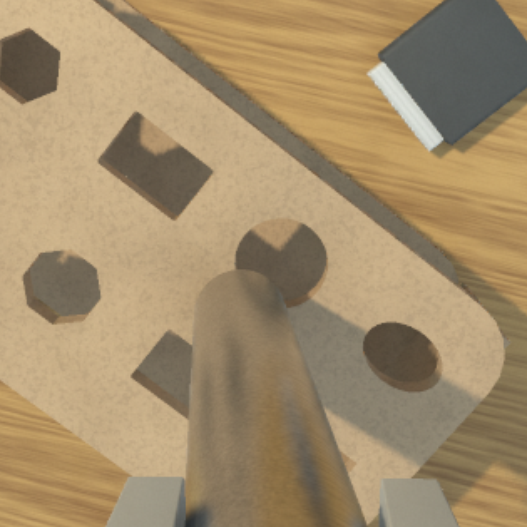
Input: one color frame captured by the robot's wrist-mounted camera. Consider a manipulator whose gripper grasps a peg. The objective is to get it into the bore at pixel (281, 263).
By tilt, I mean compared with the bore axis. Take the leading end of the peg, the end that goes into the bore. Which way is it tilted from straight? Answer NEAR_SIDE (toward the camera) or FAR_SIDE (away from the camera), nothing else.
FAR_SIDE
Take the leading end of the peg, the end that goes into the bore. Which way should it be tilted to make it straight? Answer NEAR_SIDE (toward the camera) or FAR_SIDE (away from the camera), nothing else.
NEAR_SIDE
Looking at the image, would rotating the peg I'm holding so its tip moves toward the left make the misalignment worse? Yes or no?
Yes
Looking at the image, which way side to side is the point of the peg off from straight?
Left
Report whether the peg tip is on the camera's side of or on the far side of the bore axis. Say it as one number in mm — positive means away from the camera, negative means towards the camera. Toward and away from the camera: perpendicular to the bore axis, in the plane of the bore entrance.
11.8
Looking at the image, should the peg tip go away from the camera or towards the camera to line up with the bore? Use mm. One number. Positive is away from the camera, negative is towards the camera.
-11.8
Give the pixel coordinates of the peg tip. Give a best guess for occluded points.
(240, 314)
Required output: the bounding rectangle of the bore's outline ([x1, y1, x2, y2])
[234, 218, 327, 308]
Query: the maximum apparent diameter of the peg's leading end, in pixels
92 px
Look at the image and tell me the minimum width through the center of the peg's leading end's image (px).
88 px
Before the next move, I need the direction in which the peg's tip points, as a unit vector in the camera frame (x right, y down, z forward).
[-0.09, -0.09, 0.99]
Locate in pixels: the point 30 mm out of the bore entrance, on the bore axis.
(280, 307)
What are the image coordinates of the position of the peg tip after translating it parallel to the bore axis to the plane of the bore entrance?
(241, 303)
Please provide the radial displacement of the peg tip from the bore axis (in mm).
15.0 mm
